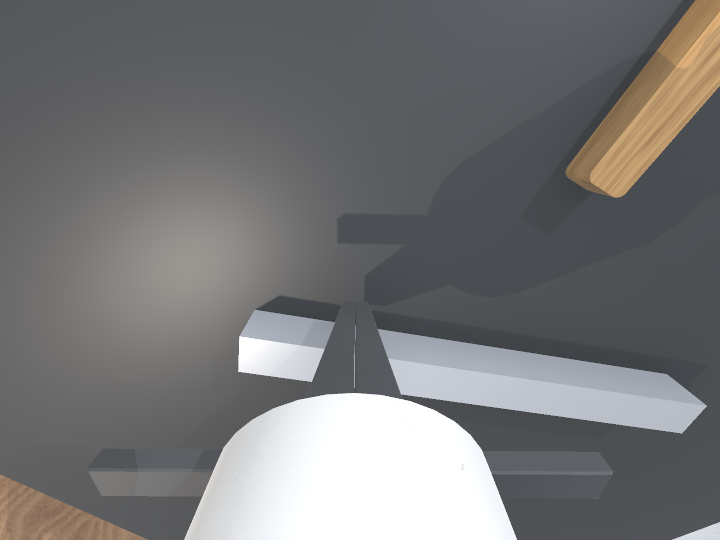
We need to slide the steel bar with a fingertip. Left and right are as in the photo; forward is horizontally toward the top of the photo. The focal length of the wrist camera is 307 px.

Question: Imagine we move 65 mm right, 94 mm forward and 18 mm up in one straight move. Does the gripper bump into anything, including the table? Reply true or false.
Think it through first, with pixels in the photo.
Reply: Path of the gripper's tip: [355, 316] to [568, 82]
Height above the table: 15 mm to 32 mm
Nothing is in the way.
Answer: false

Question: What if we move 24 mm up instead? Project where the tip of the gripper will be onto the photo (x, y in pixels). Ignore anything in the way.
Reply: [354, 347]

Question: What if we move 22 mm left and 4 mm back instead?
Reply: [309, 324]

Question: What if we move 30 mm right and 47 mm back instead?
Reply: [411, 388]

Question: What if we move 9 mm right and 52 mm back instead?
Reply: [372, 396]

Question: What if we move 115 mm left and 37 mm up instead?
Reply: [43, 372]
